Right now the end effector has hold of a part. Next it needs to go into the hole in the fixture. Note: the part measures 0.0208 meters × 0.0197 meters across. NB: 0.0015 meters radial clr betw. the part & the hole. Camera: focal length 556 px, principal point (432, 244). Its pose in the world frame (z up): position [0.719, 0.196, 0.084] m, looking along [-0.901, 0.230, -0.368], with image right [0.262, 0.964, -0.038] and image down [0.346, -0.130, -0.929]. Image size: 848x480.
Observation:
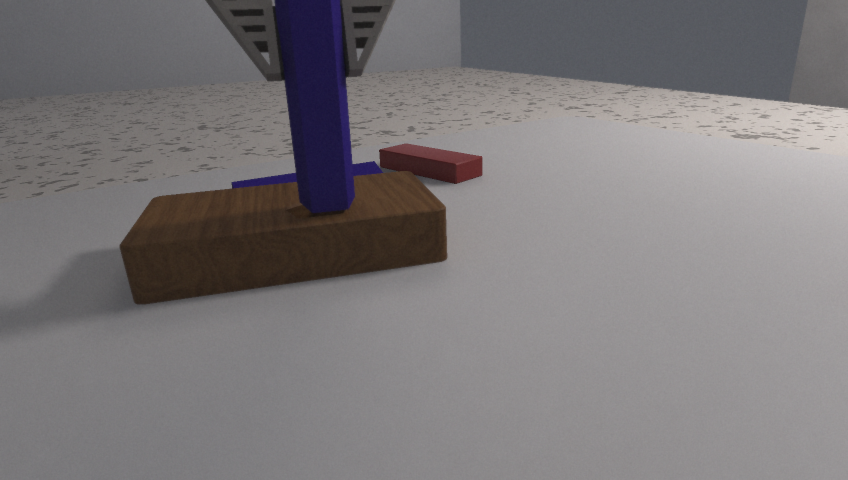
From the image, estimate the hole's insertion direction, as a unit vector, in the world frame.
[0.00, 0.00, -1.00]

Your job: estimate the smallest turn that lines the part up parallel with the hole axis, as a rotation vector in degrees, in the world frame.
[0, -5, 0]

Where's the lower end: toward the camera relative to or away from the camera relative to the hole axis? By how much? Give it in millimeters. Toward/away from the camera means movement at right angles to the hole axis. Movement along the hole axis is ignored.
5 mm toward

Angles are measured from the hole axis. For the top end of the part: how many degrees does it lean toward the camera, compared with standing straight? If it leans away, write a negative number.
+4.6°

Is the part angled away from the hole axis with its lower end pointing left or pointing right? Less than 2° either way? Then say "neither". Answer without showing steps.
neither

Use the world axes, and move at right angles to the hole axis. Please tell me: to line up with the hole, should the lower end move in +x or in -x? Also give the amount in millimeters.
5 mm -x

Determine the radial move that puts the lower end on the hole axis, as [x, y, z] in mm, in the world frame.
[-4.9, -3.6, 0.0]
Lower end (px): (328, 202)
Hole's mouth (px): (318, 207)
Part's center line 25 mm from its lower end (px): (321, 136)
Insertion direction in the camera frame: [0.04, 0.93, 0.37]
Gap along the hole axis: 3 mm
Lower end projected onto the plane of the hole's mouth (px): (329, 209)
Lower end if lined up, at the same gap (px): (317, 200)
